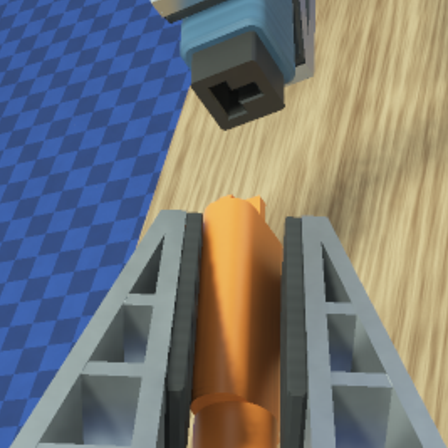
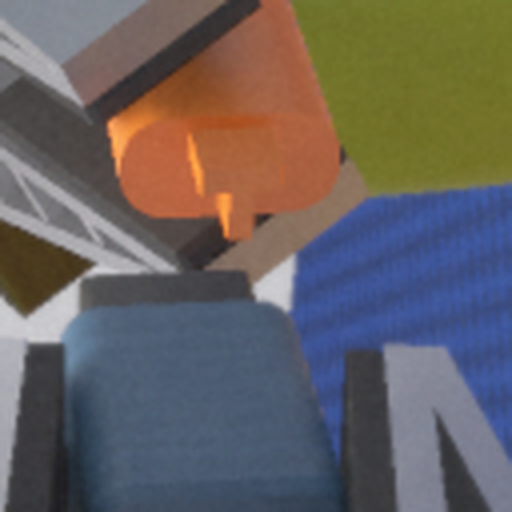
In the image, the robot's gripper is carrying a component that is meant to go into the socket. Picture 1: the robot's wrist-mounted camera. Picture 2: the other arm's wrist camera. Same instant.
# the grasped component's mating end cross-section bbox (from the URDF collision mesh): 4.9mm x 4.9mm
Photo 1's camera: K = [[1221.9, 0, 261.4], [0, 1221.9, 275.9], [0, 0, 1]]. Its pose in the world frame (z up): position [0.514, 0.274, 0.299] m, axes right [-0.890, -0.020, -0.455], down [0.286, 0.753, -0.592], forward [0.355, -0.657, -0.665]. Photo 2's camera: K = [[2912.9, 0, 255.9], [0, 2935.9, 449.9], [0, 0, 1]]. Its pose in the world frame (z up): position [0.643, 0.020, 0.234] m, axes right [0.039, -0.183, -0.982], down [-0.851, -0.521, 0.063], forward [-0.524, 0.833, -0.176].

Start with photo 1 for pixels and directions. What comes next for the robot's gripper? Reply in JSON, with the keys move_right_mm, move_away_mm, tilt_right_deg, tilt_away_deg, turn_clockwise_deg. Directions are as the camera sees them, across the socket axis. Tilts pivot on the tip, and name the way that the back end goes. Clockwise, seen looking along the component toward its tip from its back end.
{"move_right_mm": -0.9, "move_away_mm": -6.2, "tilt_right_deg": 2, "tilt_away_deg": -1, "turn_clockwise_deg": -1}
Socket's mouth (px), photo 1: [238, 96]
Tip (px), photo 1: [245, 203]
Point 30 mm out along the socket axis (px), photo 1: [237, 279]
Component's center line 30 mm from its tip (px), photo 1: [236, 409]
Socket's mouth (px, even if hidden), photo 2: [163, 348]
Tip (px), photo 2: [241, 204]
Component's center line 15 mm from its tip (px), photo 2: [208, 87]
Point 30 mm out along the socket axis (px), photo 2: [109, 114]
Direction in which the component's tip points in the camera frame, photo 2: [0.14, 0.55, -0.83]
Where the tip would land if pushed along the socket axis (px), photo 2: [273, 310]
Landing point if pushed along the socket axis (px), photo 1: [245, 131]
